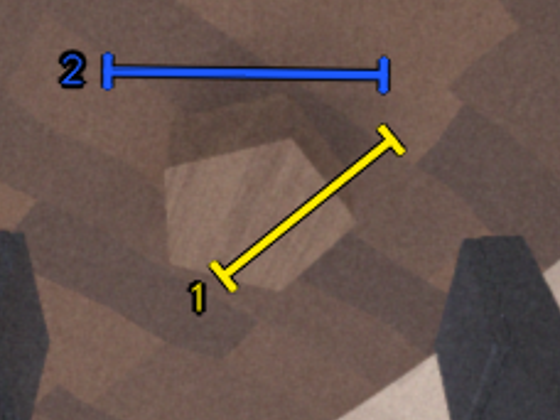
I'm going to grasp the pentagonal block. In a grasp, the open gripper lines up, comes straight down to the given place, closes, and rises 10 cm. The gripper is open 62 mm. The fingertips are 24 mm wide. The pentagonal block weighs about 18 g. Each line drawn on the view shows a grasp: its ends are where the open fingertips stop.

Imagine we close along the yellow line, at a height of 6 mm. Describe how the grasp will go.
It's held firmly, and lifts cleanly.
